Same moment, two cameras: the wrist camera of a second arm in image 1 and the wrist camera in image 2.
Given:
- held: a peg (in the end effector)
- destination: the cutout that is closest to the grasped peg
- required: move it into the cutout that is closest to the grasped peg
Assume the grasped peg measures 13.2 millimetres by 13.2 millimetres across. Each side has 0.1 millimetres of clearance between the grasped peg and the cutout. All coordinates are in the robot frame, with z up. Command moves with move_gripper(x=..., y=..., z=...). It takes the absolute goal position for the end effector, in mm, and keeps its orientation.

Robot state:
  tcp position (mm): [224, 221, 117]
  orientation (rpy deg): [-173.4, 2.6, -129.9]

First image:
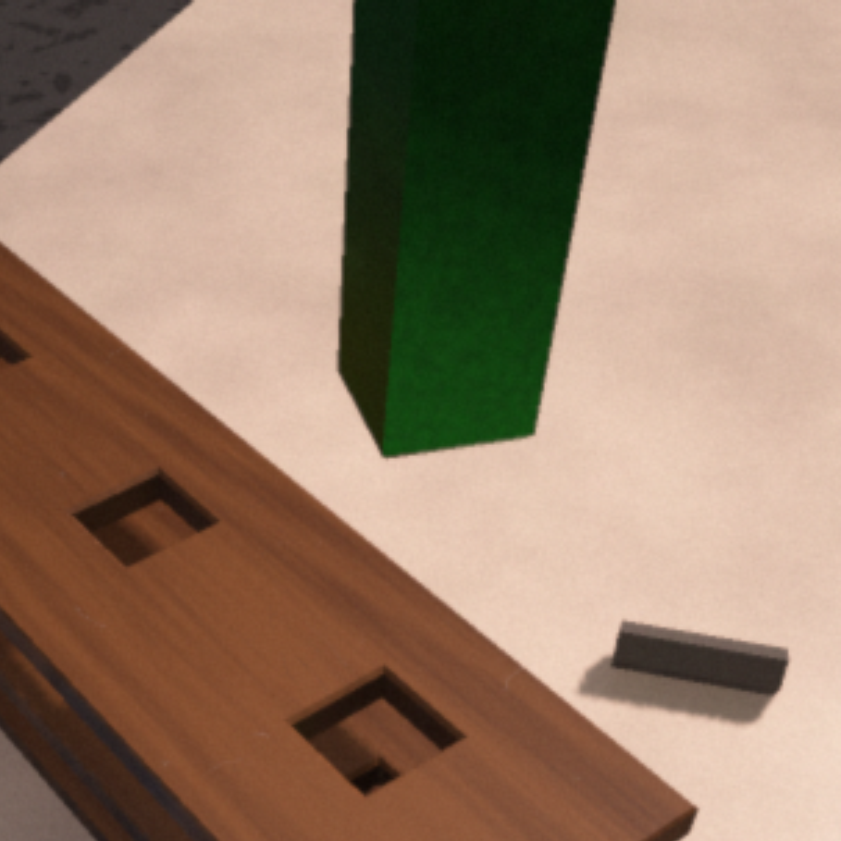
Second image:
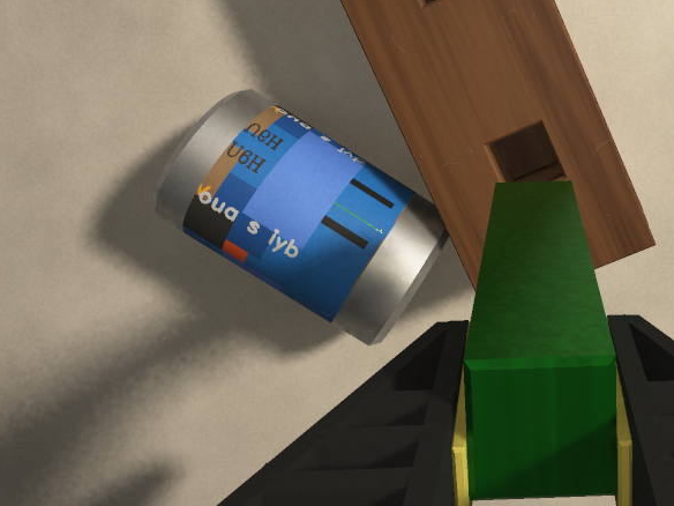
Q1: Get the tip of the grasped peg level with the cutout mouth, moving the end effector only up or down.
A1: move_gripper(x=224, y=221, z=79)
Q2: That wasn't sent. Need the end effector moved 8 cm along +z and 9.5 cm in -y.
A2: move_gripper(x=224, y=126, z=197)
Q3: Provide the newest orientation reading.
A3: [-173.4, 2.6, -129.9]
